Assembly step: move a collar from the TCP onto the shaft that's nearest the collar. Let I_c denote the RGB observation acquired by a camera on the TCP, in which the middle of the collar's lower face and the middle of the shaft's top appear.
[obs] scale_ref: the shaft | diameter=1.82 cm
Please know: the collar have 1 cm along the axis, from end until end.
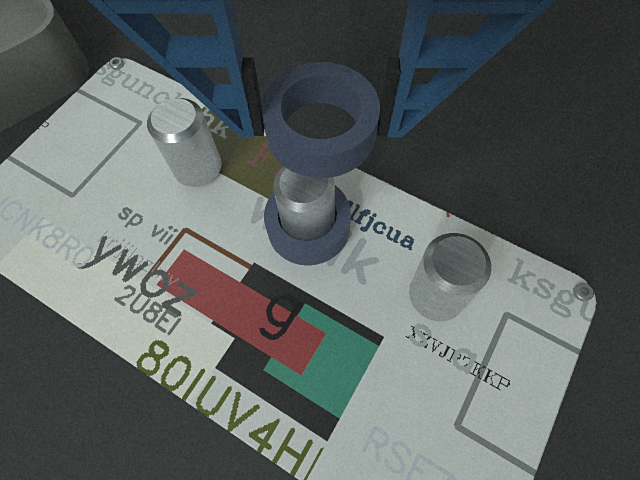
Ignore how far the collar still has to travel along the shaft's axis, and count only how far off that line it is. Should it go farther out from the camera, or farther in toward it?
Farther in toward the camera, 4.5 mm.

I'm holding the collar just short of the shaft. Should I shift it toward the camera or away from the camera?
I should shift it toward the camera.

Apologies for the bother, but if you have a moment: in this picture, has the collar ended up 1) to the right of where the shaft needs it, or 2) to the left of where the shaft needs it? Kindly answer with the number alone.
1
